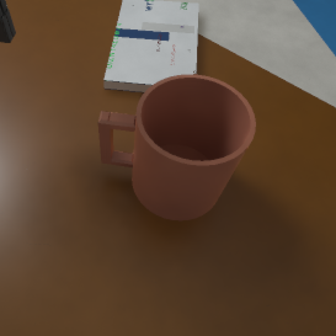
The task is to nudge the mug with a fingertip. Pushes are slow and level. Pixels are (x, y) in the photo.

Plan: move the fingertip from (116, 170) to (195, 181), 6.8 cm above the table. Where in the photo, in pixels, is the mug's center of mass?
(175, 155)

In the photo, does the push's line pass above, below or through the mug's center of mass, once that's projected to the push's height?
Below it

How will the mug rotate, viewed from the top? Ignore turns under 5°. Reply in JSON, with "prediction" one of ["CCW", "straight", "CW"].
{"prediction": "CCW"}
